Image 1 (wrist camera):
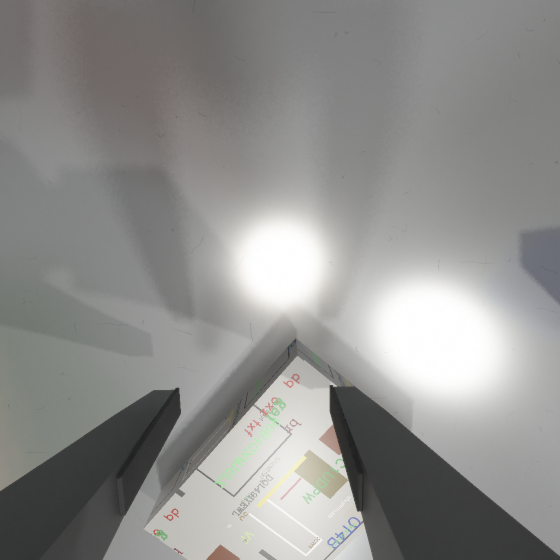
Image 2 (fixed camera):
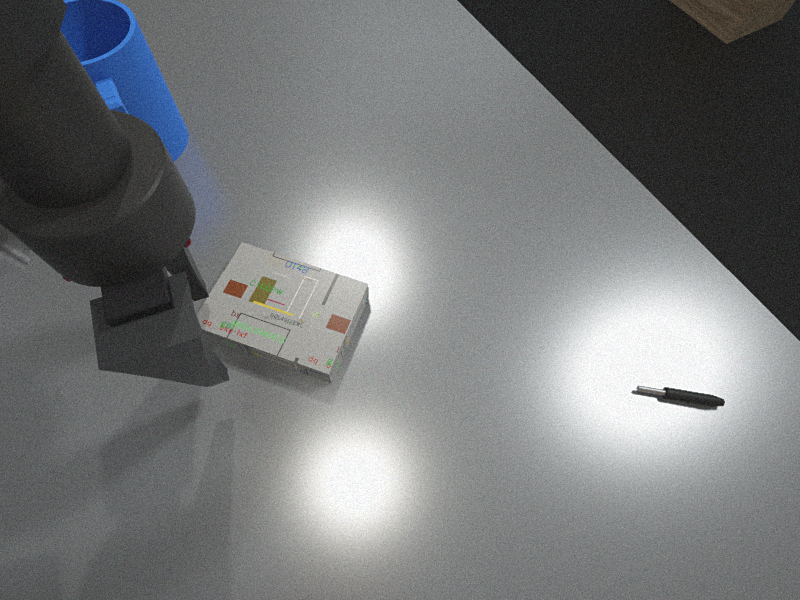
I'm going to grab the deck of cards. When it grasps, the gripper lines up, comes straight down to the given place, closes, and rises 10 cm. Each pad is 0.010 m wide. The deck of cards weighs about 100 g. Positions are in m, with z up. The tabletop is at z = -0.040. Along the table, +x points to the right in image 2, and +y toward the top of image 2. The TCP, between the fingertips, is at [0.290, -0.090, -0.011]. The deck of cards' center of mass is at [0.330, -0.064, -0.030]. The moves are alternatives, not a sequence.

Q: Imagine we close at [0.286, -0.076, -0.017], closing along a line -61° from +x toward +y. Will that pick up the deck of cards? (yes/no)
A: no

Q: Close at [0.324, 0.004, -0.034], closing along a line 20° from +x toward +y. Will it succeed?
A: No.
